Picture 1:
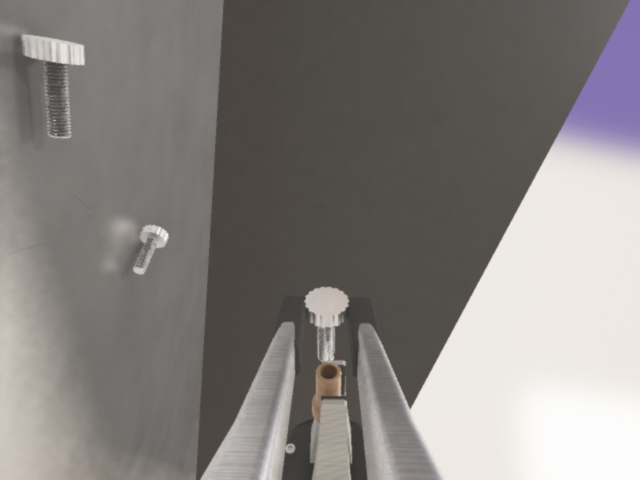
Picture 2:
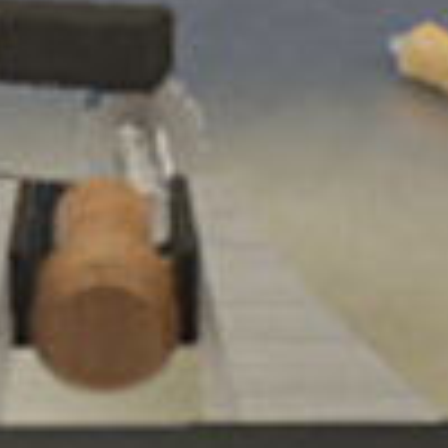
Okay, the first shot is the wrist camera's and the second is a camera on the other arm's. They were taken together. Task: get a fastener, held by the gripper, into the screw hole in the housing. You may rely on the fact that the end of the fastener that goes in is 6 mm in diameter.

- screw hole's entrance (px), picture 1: x=328, y=371
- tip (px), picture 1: x=325, y=356
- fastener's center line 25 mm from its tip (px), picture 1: x=326, y=303
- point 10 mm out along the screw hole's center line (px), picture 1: x=328, y=352
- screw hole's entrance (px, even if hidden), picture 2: x=103, y=219
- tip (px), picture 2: x=148, y=216
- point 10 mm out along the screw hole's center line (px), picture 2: x=102, y=181
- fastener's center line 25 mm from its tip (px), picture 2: x=140, y=133
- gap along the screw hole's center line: 2.9 mm
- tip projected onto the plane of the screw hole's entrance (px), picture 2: x=149, y=228
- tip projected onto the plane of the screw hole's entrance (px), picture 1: x=325, y=361
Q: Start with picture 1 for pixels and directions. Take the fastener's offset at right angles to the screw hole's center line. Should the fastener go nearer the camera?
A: Yes
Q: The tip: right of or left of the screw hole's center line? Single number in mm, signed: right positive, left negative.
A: -1.0
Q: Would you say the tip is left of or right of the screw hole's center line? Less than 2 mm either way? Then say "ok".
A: ok
